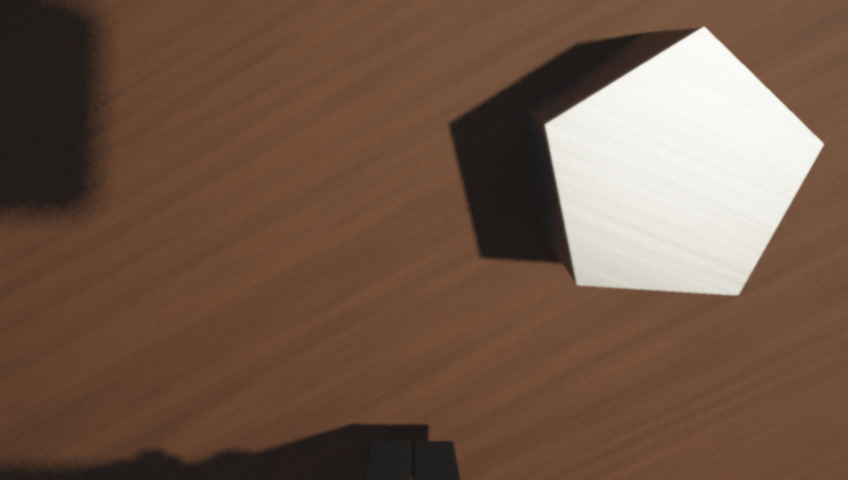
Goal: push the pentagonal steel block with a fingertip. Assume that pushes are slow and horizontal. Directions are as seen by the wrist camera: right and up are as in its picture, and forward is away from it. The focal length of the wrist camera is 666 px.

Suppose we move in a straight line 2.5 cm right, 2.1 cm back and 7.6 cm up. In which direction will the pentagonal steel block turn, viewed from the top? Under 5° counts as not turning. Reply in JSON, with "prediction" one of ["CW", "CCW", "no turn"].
{"prediction": "CW"}

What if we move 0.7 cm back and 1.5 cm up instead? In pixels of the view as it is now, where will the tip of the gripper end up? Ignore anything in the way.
(410, 399)
